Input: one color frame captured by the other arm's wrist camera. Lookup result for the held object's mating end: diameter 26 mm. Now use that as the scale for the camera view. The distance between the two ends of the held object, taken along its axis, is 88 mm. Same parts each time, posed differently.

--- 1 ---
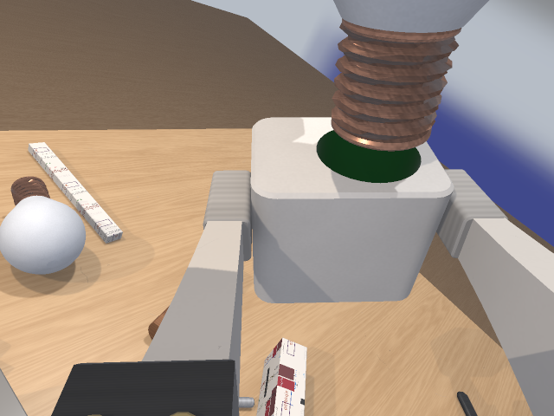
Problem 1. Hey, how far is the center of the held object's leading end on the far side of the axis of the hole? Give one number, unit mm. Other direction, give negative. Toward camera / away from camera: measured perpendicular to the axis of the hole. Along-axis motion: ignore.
+2.6
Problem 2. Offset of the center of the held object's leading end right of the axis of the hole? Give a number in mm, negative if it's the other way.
+1.6
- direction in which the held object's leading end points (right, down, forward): [-0.01, 0.78, 0.62]

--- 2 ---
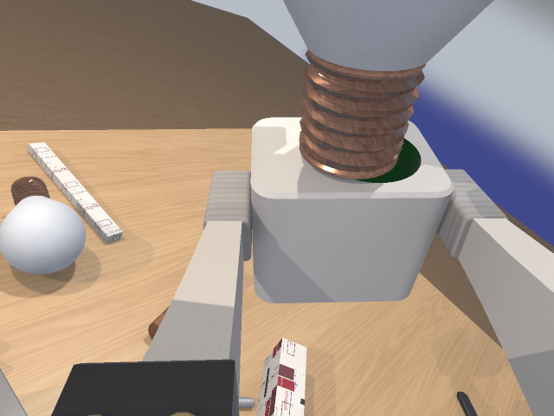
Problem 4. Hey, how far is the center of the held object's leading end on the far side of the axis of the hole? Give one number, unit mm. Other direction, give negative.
-3.9
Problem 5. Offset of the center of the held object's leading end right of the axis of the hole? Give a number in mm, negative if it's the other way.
-5.1
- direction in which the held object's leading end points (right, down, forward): [-0.03, 0.75, 0.67]

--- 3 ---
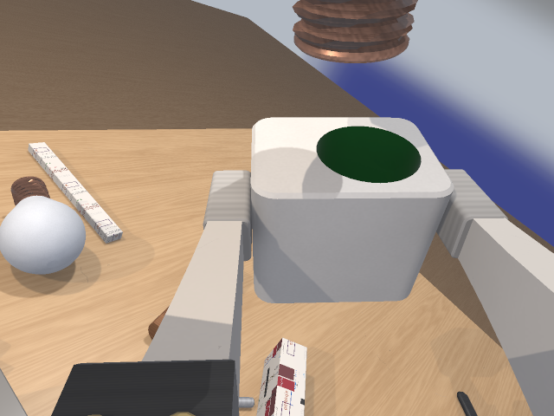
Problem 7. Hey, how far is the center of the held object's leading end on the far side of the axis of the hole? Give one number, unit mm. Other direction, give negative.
+0.7
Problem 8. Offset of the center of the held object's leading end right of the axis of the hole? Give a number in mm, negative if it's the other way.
-8.7
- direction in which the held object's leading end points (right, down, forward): [0.02, 0.75, 0.66]

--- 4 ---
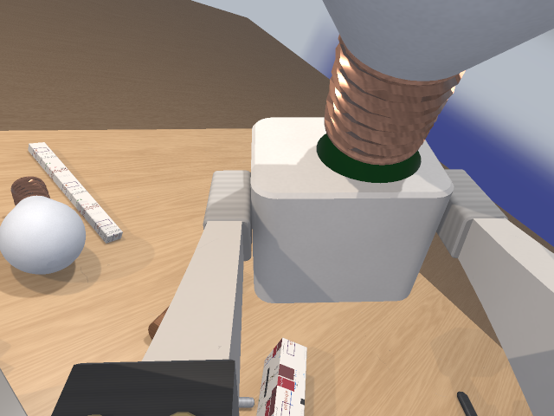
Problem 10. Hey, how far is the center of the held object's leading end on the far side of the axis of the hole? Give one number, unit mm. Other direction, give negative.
0.0
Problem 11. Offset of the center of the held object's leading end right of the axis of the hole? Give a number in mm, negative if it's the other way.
0.0
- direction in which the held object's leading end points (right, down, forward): [-0.03, 0.49, 0.87]

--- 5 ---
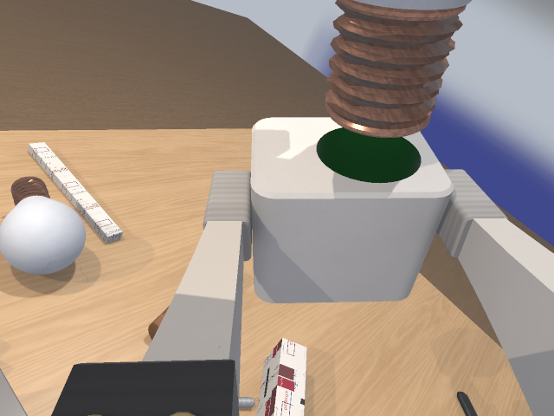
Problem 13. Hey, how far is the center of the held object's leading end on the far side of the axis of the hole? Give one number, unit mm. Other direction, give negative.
0.0
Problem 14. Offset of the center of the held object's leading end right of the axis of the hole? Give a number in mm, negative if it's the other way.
0.0
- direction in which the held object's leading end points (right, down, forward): [-0.02, 0.75, 0.66]

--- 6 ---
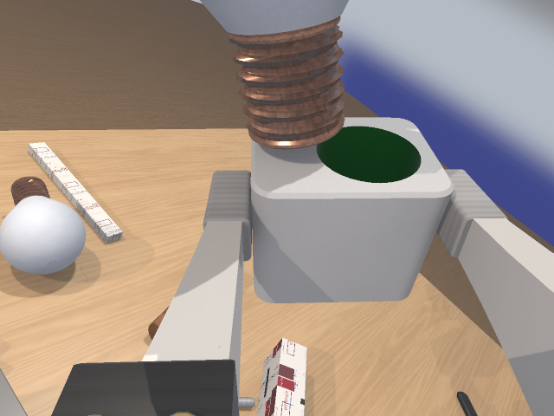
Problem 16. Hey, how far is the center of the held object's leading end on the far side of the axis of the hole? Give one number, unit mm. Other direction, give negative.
+0.1
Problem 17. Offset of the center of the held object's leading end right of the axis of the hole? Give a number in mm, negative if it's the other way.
-19.4
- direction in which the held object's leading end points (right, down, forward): [0.14, 0.80, 0.59]

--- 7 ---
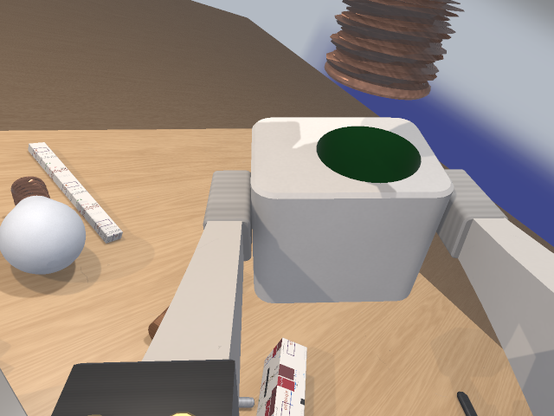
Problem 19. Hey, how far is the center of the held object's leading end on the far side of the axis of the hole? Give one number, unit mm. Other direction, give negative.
+1.4
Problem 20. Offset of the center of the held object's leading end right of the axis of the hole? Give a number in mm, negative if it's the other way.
-1.7
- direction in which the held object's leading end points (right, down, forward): [-0.16, 0.80, 0.57]

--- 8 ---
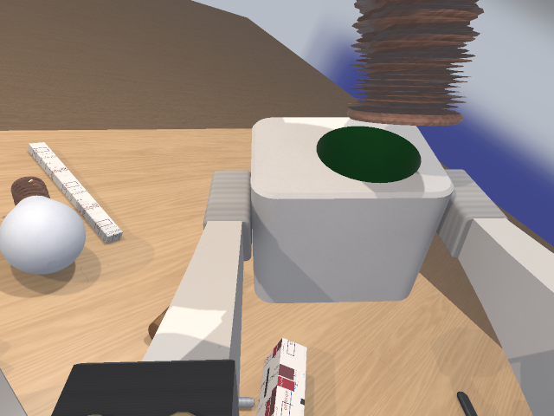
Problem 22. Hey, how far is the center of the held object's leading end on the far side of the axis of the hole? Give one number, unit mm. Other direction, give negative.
-5.0
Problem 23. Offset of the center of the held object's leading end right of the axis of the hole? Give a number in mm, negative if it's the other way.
+6.2
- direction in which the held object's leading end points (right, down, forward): [-0.02, 0.95, 0.32]
